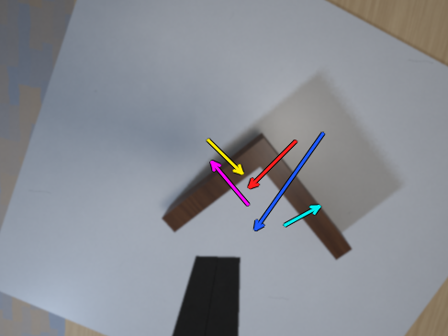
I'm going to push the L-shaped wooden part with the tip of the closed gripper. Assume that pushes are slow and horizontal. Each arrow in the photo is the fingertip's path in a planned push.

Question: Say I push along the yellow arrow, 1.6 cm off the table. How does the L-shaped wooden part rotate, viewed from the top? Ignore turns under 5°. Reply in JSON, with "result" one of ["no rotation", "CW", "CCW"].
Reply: {"result": "no rotation"}
